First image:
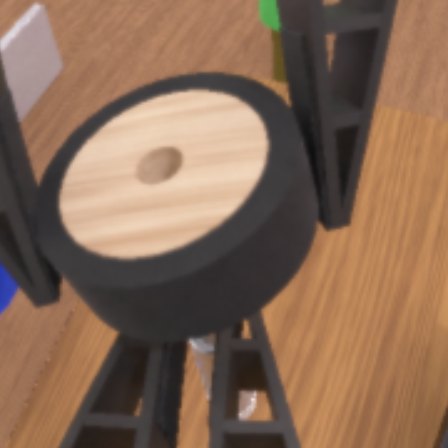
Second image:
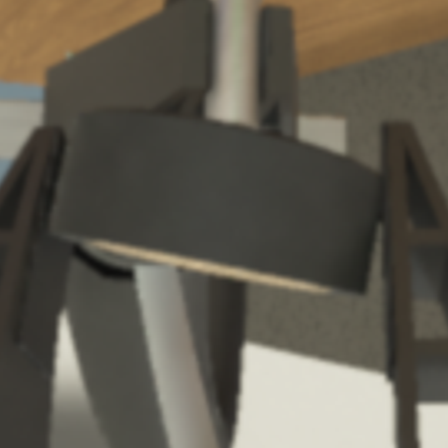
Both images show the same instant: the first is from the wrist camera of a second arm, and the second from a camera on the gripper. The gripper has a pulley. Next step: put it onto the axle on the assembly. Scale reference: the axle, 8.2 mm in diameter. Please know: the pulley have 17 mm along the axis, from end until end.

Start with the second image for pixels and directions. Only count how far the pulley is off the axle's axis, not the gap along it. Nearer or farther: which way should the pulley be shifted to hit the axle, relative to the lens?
Farther

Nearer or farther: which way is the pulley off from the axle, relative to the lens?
Nearer

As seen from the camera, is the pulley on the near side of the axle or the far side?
near

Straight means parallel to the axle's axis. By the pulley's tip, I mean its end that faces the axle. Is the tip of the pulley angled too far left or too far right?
Too far right

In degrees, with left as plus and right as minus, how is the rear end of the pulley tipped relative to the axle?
+11°

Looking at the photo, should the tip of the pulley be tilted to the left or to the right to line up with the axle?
To the left.
